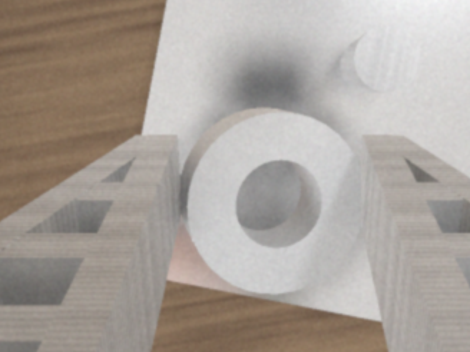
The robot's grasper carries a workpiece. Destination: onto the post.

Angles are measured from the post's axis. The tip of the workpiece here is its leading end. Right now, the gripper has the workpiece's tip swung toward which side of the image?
Left

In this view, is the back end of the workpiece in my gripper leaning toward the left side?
No

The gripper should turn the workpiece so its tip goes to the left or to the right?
So the tip goes to the right.

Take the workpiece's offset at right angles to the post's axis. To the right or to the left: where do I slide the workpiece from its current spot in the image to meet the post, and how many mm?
To the right, 17 mm

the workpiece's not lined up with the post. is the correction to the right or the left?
to the right

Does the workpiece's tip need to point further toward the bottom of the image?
Yes

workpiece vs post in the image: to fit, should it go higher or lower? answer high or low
high

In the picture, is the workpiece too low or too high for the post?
It's too low in the picture.
